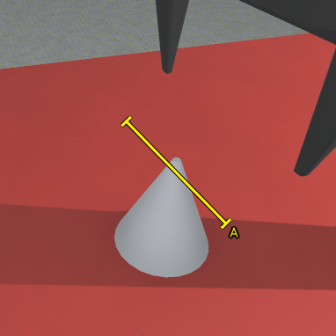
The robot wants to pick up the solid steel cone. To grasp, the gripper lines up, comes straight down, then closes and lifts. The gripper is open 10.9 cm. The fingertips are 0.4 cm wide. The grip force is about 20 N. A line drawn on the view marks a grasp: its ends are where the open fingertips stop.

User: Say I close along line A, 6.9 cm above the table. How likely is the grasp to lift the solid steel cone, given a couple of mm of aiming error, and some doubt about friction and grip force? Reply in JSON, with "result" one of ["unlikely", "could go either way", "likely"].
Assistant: {"result": "unlikely"}
